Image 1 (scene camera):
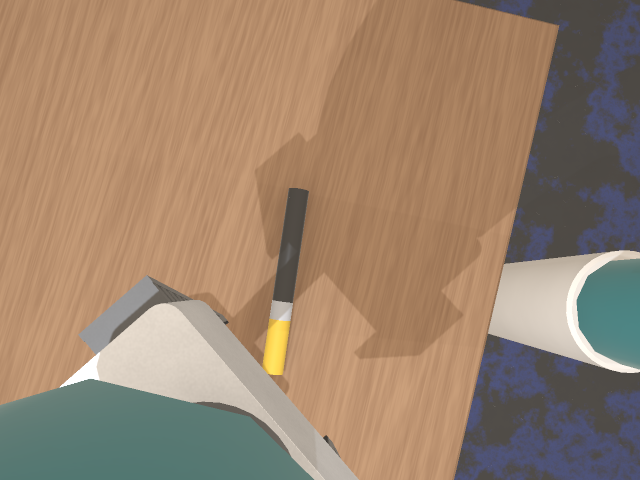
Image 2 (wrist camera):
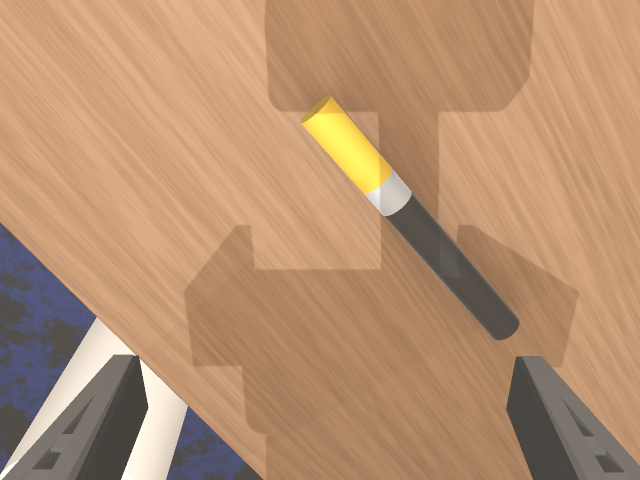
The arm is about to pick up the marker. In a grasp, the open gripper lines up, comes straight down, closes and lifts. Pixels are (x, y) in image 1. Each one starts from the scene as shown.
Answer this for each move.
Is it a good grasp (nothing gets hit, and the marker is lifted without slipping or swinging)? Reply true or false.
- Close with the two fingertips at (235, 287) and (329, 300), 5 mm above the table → true
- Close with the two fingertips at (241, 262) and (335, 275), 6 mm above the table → true
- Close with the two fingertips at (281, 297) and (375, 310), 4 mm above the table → false
